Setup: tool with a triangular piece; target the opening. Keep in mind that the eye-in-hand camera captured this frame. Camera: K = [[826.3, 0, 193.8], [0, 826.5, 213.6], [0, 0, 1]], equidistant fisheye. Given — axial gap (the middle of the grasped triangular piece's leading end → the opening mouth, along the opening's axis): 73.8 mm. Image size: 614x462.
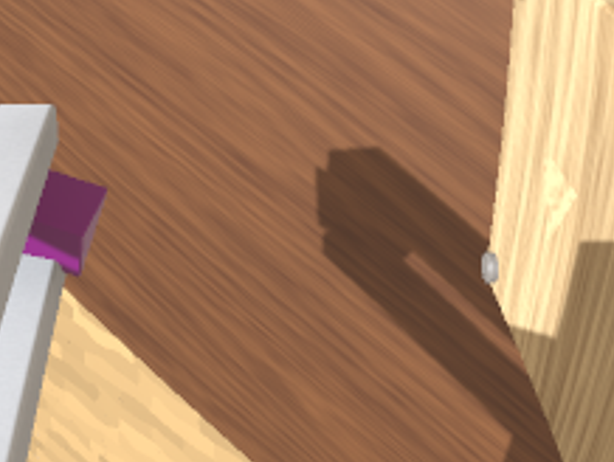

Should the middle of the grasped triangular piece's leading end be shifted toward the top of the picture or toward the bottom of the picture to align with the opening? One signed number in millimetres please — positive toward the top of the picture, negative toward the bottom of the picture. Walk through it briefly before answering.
Leading end at [90, 234], opening at [555, 195]
Gap along the axis ≈ 73.8 mm
Pushed straight in, it lands at [555, 211]
Its miss has a component of 15.8 px toward the bottom of the picture
Scale that way ≈ 6.3 px/mm
Offset = 15.8 / 6.3 = 2.5 mm
So: 2.5

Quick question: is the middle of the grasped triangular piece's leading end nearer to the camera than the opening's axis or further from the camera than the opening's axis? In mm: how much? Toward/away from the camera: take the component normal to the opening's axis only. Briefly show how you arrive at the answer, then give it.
Leading end at [90, 234], opening at [555, 195]
Gap along the axis ≈ 73.8 mm
Pushed straight in, it lands at [555, 211]
Its miss has a component of 0.5 px further from the camera
Scale that way ≈ 2.21 px/mm
Offset = 0.5 / 2.21 = 0.2 mm
So: further, 0.2 mm

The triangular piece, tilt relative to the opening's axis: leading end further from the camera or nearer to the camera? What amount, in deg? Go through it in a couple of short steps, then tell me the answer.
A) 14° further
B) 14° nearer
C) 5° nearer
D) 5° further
If it were straight, the triangular piece would be seen about 101° from end-on
It's seen about 96° from end-on
Its back end leans 101 - 96 = 5° nearer to the camera, so its leading end points further from the camera
So: D

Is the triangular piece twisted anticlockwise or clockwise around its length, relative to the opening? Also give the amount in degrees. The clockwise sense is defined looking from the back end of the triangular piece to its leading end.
anticlockwise, 1°

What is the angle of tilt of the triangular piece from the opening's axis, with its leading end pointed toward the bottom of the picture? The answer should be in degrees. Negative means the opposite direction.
21

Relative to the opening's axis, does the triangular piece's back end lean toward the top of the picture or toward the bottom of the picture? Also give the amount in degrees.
up, 21°
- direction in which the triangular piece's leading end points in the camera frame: [0.95, 0.31, 0.00]
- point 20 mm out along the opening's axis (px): [436, 201]
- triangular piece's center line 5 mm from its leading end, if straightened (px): [59, 235]
